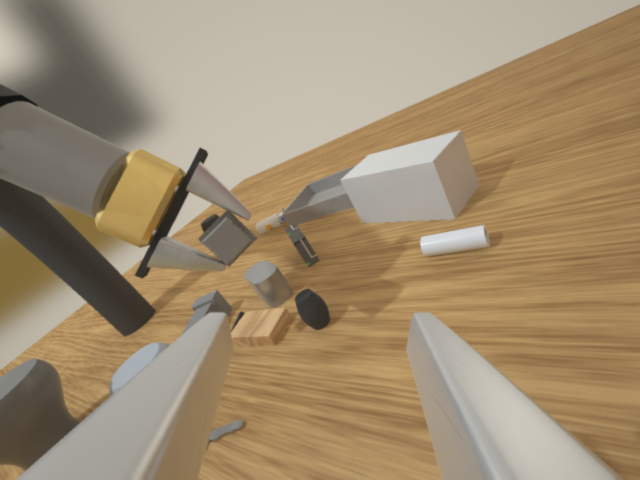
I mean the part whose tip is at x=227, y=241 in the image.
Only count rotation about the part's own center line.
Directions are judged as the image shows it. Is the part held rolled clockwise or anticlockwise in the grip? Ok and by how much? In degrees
clockwise, 18.3 degrees

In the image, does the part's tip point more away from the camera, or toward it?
toward

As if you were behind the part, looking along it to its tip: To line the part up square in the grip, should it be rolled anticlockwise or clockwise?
clockwise
